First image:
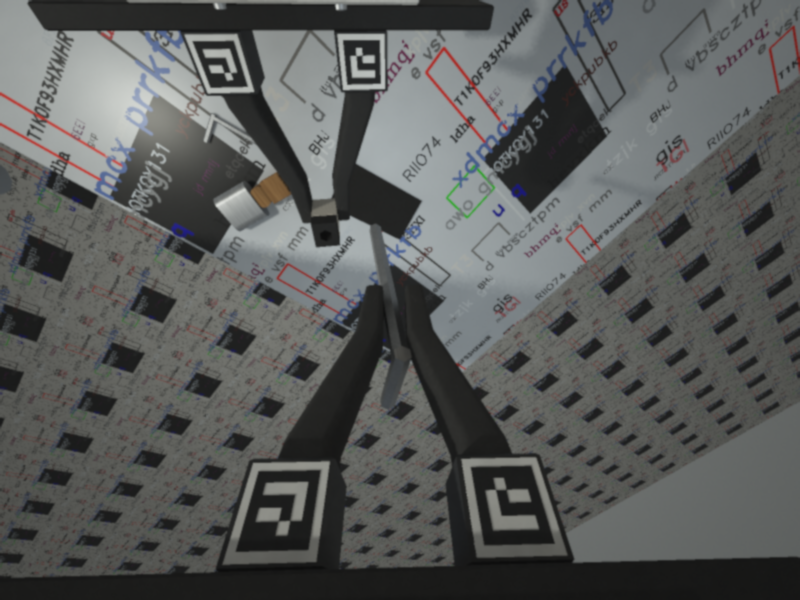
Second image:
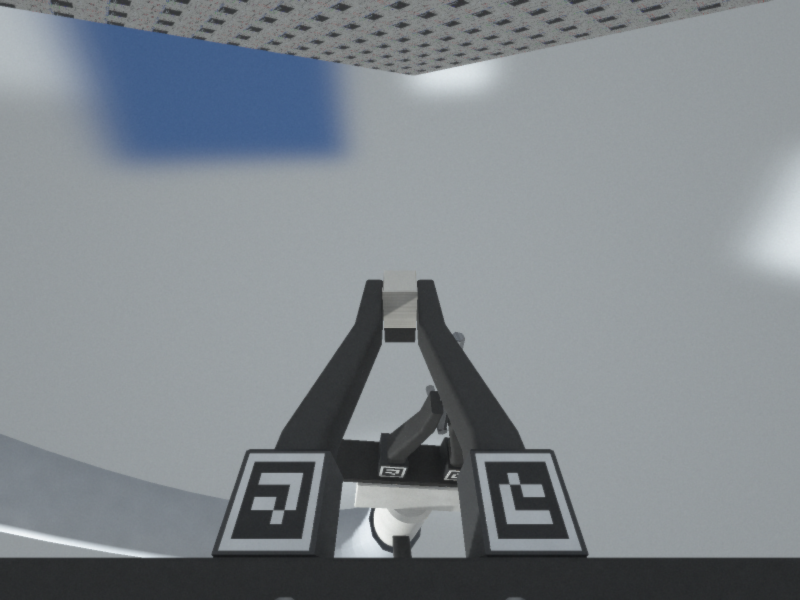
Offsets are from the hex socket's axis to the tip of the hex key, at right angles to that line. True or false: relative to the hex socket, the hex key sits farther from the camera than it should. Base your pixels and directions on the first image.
False
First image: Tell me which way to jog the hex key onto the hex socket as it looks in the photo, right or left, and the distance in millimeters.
Left, 22.9 millimeters
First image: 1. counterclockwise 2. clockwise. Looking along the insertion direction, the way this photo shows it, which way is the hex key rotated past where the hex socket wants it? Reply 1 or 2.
2
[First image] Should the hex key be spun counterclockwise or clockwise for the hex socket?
Counterclockwise
